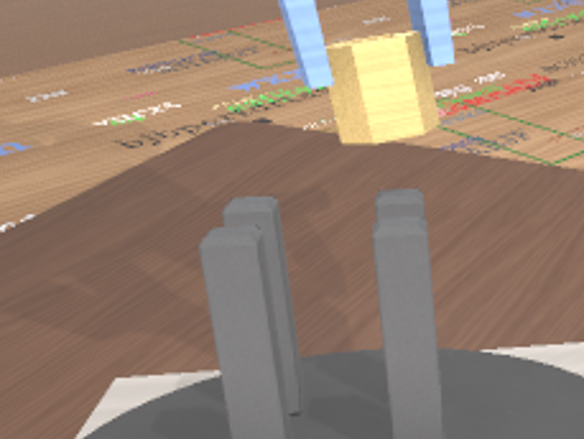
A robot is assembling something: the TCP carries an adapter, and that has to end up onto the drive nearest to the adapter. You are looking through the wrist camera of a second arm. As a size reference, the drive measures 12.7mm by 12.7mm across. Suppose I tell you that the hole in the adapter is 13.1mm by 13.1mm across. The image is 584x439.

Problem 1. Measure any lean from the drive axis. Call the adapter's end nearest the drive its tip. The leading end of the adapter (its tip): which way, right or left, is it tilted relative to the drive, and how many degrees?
Right, 7°
